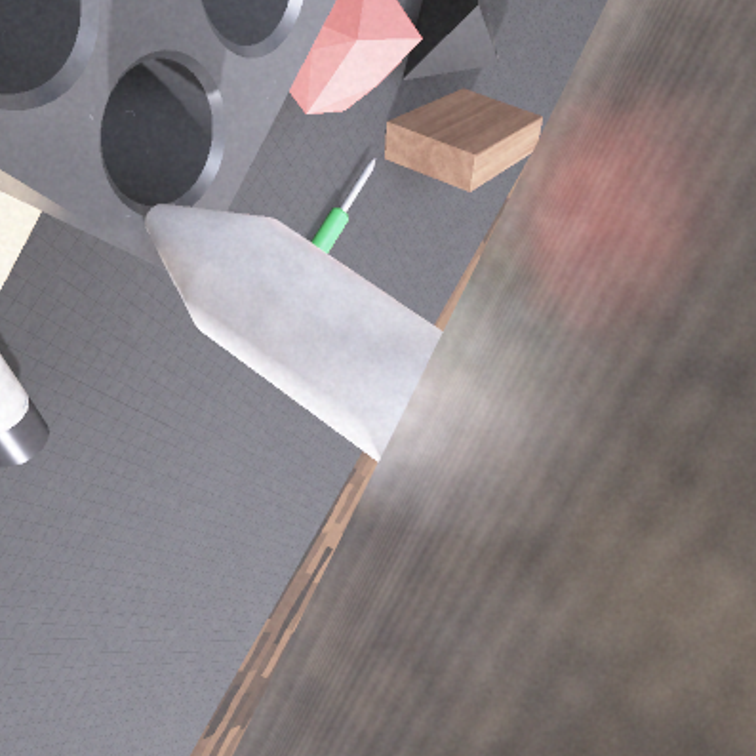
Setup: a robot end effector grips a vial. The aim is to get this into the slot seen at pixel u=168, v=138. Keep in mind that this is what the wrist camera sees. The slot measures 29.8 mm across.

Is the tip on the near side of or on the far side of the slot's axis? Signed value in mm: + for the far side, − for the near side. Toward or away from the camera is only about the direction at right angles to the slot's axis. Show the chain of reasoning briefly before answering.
Tip at (158, 218), slot at (168, 138)
Gap along the axis ≈ 0.7 mm
Pushed straight in, it lands at (156, 217)
Its miss has a component of 13.7 px to the far side
Scale that way ≈ 3.65 px/mm
Offset = 13.7 / 3.65 = 3.8 mm
Final answer: 3.8
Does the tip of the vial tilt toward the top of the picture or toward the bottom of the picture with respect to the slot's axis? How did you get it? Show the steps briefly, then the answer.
Tip at (158, 218)
50 mm back along its center line: (331, 340)
If it were straight, that would be at (347, 305)
The difference has a component of 39.4 px toward the bottom of the picture
At about 4.94 px/mm, that's 39.4 / 4.94 = 8.0 mm
Its rear end leans asin(8.0 / 50) = 9° that way, so its tip points toward the top of the picture
Final answer: up
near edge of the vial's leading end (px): (146, 214)
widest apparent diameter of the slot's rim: 148 px
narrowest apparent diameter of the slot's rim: 110 px
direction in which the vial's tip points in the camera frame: [-0.80, -0.56, 0.21]
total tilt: 9 deg
